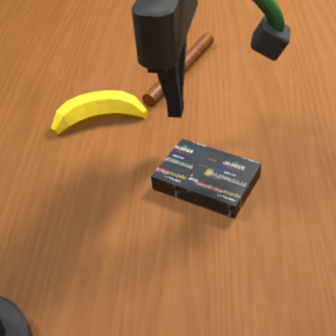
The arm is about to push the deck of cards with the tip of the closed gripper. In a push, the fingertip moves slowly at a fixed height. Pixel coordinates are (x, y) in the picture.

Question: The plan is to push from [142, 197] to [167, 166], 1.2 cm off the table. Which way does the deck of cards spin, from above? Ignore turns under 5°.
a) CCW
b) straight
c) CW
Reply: c
